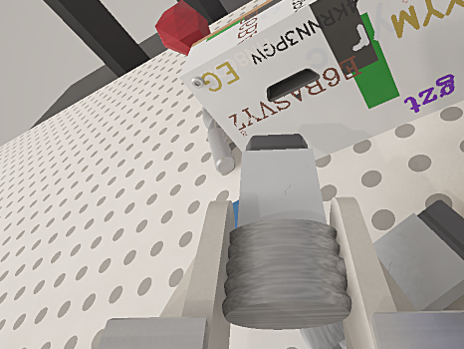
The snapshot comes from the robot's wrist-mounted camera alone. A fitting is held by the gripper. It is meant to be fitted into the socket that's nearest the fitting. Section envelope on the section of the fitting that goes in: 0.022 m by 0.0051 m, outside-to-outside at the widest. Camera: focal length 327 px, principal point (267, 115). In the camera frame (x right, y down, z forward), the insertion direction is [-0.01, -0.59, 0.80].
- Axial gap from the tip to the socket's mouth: 27.4 mm
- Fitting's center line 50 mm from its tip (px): (284, 276)
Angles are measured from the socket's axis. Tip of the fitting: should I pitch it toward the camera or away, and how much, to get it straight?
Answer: Toward, 2°
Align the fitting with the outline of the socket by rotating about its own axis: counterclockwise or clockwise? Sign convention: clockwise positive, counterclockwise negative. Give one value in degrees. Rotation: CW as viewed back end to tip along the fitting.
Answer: -28
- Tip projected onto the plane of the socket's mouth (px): (274, 97)
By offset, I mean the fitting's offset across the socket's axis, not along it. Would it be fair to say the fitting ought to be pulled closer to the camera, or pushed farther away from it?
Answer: pulled
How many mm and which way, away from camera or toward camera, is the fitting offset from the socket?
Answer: 5.7 mm away from the camera.
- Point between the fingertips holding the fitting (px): (281, 208)
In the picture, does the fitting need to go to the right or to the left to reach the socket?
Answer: It needs to go to the right.
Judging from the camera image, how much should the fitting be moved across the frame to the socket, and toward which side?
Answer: 7.3 mm toward the right
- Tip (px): (276, 139)
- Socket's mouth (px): (290, 84)
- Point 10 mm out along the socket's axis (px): (292, 97)
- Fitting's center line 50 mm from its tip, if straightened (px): (282, 280)
